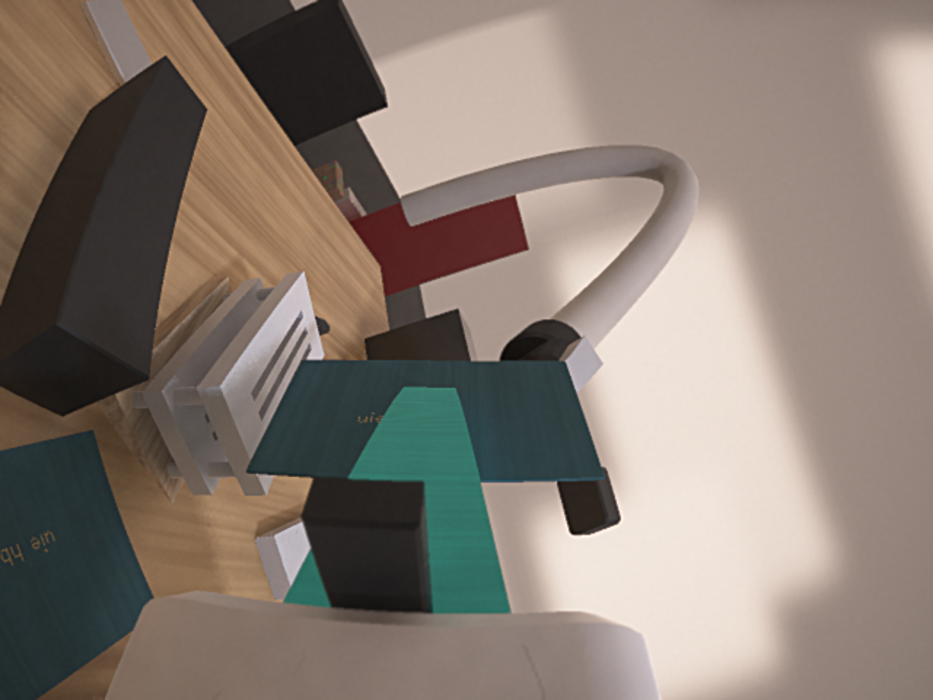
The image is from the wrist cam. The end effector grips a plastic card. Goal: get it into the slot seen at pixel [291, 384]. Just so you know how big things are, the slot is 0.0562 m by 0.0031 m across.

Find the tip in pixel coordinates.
[277, 408]

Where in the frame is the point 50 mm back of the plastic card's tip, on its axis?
[452, 412]

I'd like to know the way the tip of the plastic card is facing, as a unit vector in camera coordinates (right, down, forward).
[-1.00, -0.01, -0.01]

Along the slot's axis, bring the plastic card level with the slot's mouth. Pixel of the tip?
[257, 409]

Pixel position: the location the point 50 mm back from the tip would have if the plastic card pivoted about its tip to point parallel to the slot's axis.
[451, 393]

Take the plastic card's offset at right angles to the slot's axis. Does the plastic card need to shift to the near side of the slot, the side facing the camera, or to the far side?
far

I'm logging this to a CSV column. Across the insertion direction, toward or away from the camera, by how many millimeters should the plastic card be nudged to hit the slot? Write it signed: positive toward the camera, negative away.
-28.4

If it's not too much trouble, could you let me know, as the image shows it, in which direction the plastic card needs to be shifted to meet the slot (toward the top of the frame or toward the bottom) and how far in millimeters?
Toward the top of the frame, 6.9 mm

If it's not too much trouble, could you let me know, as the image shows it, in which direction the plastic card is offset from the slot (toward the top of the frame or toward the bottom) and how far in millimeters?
Toward the bottom of the frame, 6.9 mm

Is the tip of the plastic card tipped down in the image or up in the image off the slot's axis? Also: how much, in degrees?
Up, 6°

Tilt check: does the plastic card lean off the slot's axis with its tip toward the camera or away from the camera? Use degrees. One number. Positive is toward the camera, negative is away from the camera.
+2

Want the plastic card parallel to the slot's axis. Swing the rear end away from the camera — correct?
No

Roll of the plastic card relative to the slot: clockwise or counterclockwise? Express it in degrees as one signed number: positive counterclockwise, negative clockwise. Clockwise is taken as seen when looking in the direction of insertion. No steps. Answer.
0
